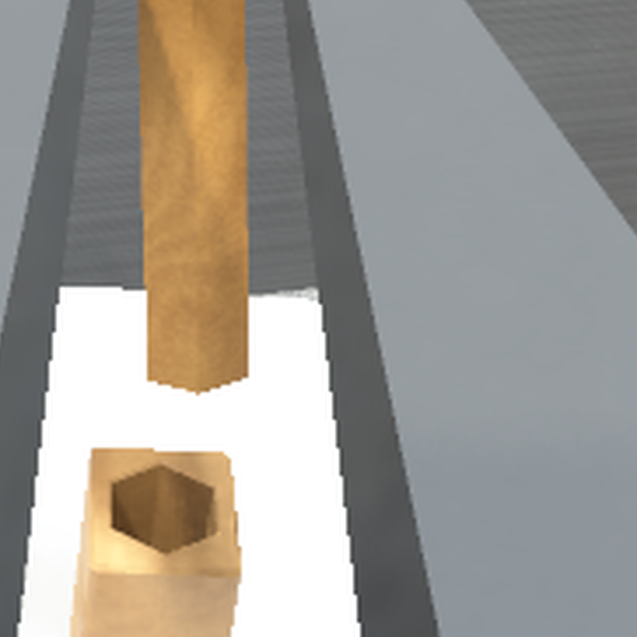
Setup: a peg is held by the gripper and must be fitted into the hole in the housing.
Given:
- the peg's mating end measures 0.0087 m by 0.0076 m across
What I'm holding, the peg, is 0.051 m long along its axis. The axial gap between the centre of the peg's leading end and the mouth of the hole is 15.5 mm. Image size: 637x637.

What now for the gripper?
Tilt the peg's top 8° to the right and 11° nearer to the camera, pivoting on its bottom. Roll it 2° anticlockwise, as seen from its top. Shift the peg 1 mm to the left and 2 mm further from the camera. Then guide it straight in.
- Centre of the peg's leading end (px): (197, 367)
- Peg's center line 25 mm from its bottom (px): (191, 49)
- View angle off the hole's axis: 46°
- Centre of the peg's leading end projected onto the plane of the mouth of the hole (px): (175, 522)
